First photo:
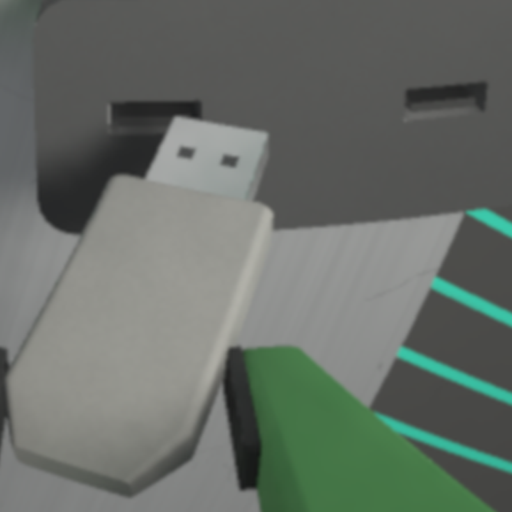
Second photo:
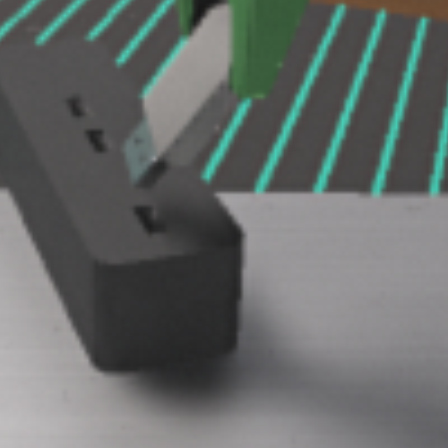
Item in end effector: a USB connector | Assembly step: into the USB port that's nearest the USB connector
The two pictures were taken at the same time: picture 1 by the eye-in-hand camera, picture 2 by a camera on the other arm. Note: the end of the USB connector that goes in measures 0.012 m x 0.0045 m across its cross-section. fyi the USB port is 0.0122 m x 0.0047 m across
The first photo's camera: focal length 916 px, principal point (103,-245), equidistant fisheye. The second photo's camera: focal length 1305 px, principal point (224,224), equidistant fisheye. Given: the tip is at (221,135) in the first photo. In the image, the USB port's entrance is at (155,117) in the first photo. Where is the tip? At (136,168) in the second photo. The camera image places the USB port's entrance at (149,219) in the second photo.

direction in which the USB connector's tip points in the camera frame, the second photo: [-0.54, 0.61, 0.58]
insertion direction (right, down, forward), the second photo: [-0.05, 0.86, 0.50]
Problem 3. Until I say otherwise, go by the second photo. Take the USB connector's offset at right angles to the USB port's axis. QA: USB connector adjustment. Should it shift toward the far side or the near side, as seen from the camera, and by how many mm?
Near side, 7.0 mm
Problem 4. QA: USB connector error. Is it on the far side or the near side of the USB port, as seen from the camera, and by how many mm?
Far side, 7.0 mm
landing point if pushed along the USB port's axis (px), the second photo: (135,203)
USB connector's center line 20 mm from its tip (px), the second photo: (183,109)
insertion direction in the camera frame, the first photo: [0.01, 0.00, 1.00]
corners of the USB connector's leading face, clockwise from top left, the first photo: (174,114), (269,131), (268,156), (175,139)
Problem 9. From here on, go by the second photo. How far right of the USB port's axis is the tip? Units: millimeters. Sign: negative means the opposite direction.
-3.4
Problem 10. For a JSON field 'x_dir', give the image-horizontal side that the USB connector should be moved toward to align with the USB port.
right
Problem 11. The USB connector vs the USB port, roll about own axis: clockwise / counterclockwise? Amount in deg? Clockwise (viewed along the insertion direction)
0°
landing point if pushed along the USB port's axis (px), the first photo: (214,109)
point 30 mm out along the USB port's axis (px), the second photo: (153,95)
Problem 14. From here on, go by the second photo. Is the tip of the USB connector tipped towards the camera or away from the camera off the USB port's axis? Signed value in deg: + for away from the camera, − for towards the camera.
+14
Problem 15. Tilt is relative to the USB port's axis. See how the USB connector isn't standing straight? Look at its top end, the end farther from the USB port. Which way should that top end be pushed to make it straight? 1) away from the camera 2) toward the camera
1
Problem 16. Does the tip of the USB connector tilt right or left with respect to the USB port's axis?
left
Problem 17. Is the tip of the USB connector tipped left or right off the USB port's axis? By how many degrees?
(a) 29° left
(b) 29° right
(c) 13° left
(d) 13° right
a
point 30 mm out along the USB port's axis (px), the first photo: (167,226)
